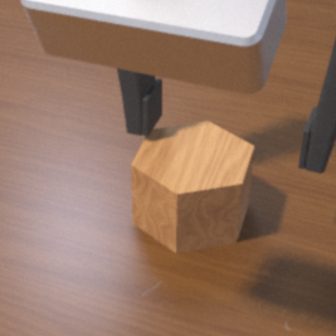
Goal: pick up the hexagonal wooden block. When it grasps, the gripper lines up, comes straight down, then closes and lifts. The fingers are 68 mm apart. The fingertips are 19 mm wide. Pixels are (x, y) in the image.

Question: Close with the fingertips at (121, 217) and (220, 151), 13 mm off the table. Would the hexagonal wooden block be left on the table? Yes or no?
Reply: No
